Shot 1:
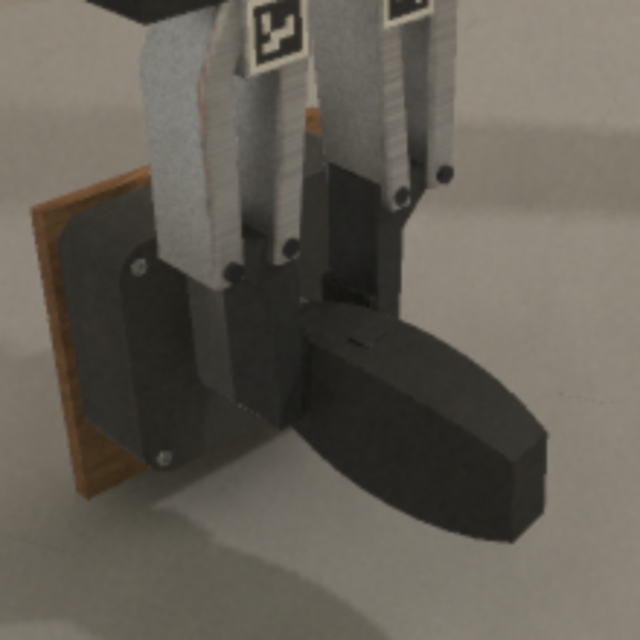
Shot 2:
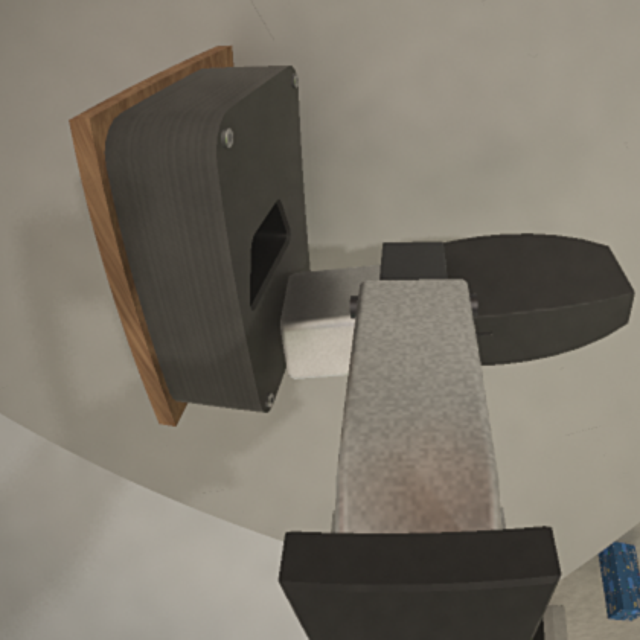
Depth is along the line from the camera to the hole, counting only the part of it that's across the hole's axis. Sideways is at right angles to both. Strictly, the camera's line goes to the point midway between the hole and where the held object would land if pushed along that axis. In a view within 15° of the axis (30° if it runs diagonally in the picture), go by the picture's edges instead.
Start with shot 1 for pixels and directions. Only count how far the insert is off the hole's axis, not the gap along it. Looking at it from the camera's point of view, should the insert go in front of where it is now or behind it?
behind
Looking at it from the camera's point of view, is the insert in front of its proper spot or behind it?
front
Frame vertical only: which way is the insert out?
Toward the bottom
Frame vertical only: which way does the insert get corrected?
Toward the top
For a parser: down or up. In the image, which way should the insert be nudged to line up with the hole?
up
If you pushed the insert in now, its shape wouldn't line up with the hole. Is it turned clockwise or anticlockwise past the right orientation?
It's turned anticlockwise past it.
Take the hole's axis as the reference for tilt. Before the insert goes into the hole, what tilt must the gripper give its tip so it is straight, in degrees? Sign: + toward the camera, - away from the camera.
-9°
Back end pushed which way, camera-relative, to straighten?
Toward the camera.
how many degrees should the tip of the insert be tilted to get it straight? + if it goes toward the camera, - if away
-9°
